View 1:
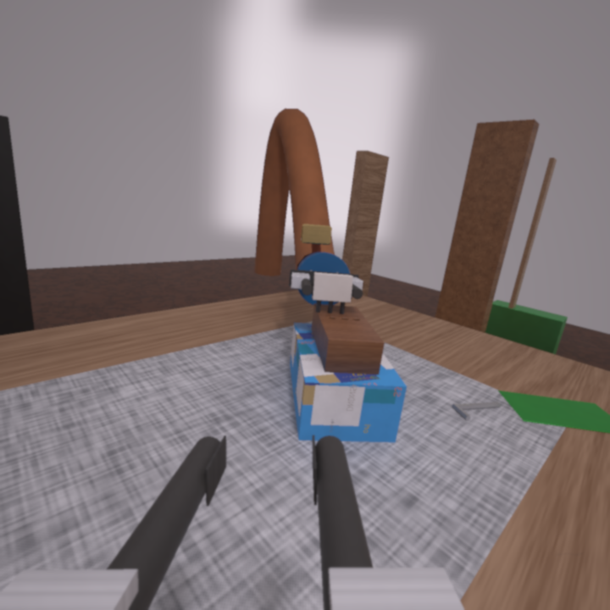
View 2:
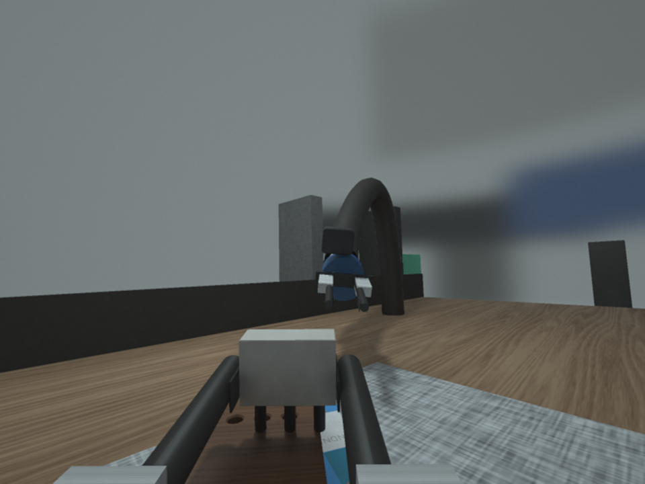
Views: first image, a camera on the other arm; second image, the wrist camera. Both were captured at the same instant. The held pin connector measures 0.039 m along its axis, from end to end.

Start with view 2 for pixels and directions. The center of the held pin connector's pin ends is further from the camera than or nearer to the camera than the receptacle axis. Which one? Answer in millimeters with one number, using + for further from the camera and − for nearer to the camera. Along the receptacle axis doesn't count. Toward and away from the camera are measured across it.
-13.1

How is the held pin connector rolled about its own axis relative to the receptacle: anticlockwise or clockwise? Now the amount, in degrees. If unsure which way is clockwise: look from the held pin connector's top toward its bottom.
Clockwise, 5°

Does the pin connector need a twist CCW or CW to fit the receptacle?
It needs a 5° twist CCW.

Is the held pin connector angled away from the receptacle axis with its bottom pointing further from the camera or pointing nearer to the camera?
Further

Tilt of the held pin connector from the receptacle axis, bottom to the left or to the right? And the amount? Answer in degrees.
0°

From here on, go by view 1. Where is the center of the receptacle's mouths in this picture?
(344, 318)

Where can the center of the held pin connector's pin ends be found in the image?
(329, 313)

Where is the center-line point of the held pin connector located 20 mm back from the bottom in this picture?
(331, 293)

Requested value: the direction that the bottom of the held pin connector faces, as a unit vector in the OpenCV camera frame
[-0.08, 0.98, 0.16]

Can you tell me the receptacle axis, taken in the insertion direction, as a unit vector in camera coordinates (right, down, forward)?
[-0.10, 0.95, 0.28]

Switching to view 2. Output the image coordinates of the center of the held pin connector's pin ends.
(290, 428)

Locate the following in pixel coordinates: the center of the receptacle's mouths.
(262, 417)

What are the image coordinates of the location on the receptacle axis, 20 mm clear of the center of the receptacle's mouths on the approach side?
(262, 370)

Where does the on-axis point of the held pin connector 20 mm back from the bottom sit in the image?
(289, 380)

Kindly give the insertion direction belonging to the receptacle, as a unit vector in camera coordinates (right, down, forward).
[0.02, 1.00, -0.09]

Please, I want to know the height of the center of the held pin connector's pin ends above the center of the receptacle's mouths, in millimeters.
0.7 mm

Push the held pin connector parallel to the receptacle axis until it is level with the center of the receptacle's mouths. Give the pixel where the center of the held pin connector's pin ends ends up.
(290, 430)

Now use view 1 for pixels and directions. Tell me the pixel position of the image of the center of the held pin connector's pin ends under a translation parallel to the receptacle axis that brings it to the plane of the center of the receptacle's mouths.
(329, 313)

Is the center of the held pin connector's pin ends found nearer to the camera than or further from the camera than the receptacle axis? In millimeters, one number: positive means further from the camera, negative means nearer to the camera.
9.1

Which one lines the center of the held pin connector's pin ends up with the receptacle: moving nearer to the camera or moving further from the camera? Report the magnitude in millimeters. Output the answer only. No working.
Nearer, 9.1 mm
